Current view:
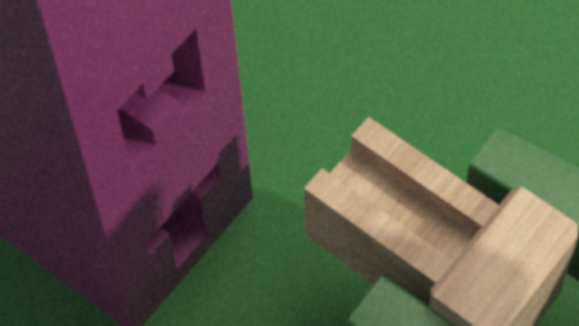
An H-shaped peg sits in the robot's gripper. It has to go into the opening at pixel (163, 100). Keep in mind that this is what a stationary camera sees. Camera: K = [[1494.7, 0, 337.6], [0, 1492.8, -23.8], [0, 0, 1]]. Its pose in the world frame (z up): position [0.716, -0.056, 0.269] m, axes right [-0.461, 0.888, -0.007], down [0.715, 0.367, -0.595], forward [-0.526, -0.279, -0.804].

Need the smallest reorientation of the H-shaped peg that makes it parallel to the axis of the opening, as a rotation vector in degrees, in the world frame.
[1, 0, 2]

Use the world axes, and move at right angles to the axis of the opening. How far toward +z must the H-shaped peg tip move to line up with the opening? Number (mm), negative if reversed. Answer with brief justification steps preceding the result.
Move toward the bottom of the picture ≈ 4.6 mm, along [0.91, -0.14, -0.39]
Move away from the viewer ≈ -26.1 mm, along [-0.39, 0.06, -0.92]
z: 4.6 × -0.39 + -26.1 × -0.92 = 22.2 mm
Answer: 22.2

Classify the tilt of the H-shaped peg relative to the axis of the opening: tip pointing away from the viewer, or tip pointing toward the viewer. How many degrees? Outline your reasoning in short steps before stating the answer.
If it were straight, the H-shaped peg would be seen about 73° from end-on
It's seen about 73° from end-on
Its rear end leans 73 - 73 = 0°
Answer: 0°

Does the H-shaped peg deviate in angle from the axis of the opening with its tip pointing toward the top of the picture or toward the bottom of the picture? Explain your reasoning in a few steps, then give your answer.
Tip at (336, 176)
30 mm back along its center line: (497, 289)
If it were straight, that would be at (501, 283)
The difference has a component of 7.7 px toward the bottom of the picture
At about 6.86 px/mm, that's 7.7 / 6.86 = 1.1 mm
Its rear end leans asin(1.1 / 30) = 2° that way, so its tip points toward the top of the picture
Answer: up

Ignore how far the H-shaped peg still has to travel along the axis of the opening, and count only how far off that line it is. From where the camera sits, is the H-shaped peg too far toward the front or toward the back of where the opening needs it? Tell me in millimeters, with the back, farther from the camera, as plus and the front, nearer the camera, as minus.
+26.1 mm

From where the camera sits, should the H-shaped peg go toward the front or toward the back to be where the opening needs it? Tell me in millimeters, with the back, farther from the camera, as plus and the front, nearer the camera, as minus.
-26.1 mm

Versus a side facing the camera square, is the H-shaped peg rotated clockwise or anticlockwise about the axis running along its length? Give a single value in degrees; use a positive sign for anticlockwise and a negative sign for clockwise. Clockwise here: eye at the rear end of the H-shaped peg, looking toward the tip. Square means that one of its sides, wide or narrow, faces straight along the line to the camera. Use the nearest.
-23

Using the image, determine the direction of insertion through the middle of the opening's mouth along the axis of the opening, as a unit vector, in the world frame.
[-0.16, -0.99, 0.00]
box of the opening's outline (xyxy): [118, 32, 204, 168]
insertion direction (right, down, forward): [-0.80, -0.47, 0.36]
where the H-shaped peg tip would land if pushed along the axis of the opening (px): (236, 111)
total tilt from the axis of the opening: 2°
